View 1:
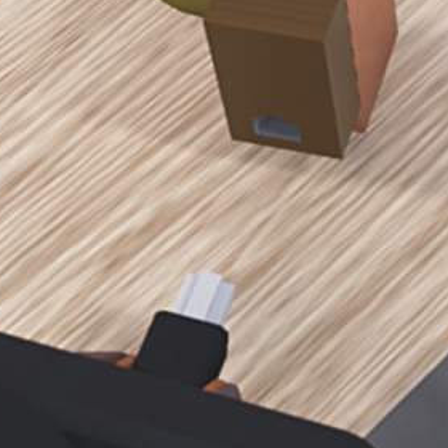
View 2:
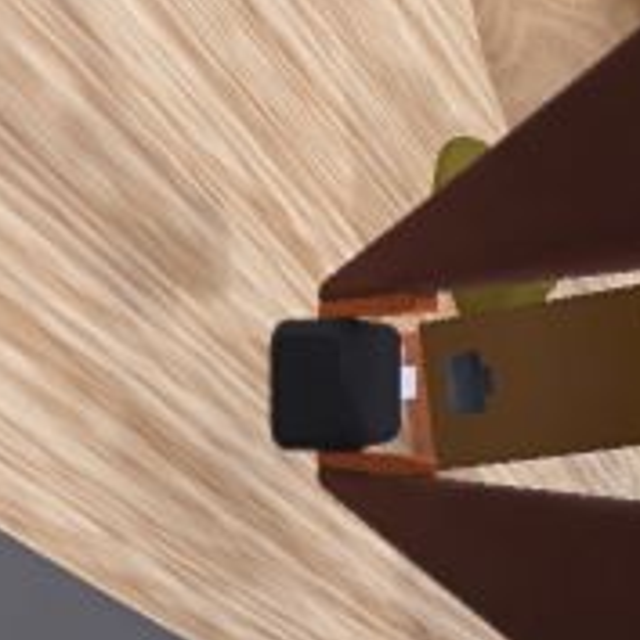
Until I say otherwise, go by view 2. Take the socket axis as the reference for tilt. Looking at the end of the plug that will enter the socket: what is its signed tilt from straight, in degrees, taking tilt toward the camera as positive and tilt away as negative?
-12°
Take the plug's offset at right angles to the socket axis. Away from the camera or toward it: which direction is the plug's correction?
Away from the camera.
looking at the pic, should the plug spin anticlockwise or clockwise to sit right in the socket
anticlockwise
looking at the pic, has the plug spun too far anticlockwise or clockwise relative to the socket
clockwise
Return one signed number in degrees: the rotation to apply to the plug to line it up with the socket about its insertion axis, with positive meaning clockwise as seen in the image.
-8
